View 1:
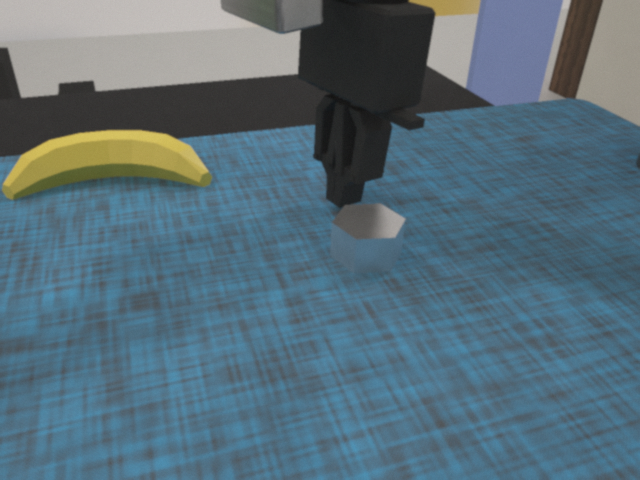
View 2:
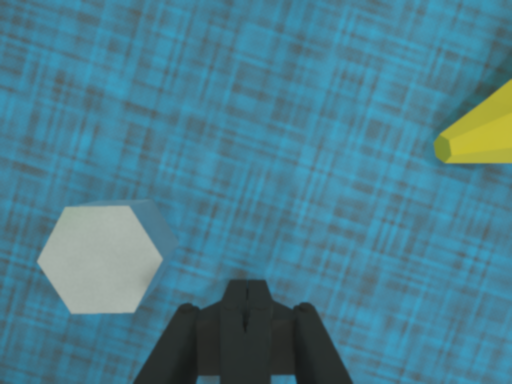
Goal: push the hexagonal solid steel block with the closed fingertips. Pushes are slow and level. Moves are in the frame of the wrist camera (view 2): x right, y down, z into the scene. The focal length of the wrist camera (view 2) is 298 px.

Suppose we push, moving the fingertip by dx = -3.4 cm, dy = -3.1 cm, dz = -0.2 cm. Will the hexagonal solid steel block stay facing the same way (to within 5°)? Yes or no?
No

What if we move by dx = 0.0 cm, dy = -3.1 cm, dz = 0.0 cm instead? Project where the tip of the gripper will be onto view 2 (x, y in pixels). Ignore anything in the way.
(248, 230)

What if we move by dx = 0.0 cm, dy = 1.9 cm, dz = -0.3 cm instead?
(247, 349)
